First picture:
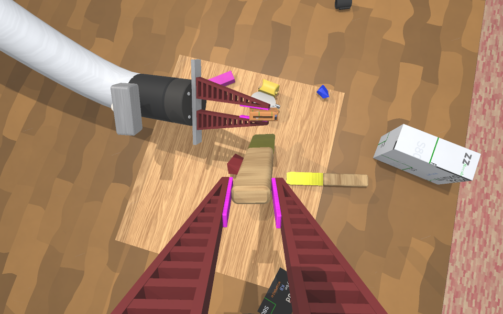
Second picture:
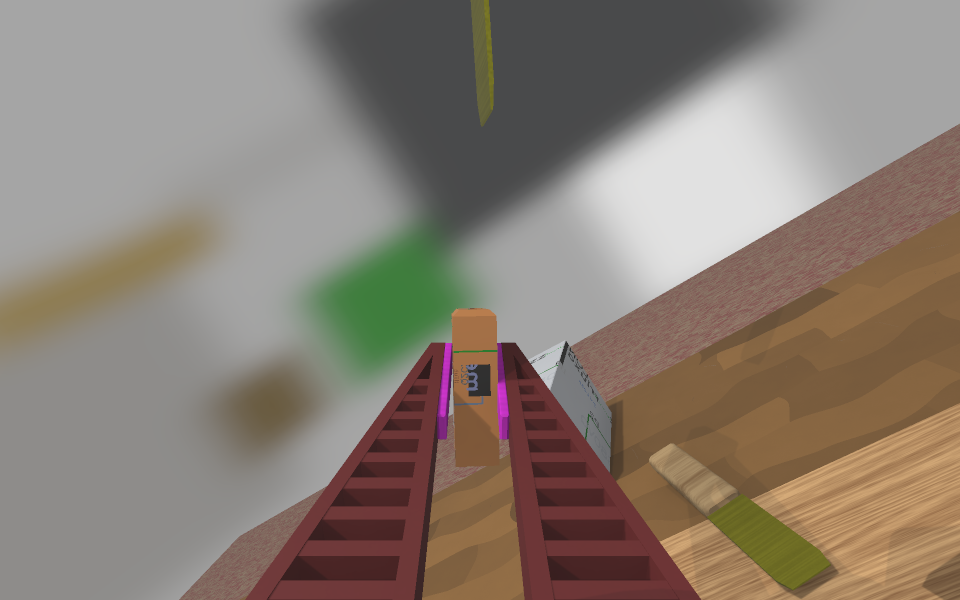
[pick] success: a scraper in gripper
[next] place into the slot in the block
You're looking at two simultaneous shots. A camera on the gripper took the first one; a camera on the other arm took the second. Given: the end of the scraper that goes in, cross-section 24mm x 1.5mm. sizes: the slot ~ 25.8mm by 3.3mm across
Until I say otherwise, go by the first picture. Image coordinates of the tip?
(264,134)
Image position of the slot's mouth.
(262,117)
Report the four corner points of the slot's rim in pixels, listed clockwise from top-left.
(253,115), (272,116), (272,118), (253,118)
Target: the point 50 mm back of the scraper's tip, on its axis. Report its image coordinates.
(261,147)
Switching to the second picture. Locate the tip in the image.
(486,118)
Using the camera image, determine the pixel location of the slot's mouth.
(474,308)
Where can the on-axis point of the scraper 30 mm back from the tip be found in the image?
(480,20)
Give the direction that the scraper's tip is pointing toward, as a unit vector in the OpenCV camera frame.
[0.07, 0.99, 0.08]
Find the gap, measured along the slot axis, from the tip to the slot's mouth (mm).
60.4 mm
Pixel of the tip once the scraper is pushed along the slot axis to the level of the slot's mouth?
(490,308)
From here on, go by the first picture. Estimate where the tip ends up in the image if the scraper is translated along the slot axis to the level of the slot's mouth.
(262,121)
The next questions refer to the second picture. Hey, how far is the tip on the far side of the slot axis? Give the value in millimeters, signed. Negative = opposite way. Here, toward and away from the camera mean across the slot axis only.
0.2
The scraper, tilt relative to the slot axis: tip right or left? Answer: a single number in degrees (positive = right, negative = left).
2.7
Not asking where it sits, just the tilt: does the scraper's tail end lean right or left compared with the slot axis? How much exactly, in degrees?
left, 2.7 degrees
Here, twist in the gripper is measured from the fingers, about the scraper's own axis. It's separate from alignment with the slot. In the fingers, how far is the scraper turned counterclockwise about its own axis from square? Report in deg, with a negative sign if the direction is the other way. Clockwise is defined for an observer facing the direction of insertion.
4.3
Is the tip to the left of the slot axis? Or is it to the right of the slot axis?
right
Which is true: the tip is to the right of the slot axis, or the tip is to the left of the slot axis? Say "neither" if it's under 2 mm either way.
right
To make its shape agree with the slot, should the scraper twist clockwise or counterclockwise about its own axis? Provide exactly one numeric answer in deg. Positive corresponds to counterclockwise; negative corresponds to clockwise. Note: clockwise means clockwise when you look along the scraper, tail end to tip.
-4.5
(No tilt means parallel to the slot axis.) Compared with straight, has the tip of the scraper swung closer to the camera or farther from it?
farther
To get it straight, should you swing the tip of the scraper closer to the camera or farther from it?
closer
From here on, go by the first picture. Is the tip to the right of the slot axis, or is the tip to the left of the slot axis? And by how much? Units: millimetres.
left, 0.2 mm
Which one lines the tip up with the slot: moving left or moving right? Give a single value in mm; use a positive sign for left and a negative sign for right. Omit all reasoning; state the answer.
-0.2
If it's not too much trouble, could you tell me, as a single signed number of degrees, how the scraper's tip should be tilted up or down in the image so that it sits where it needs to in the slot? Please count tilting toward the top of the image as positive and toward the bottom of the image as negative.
+3.1°
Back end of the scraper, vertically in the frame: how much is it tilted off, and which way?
3.1°, up
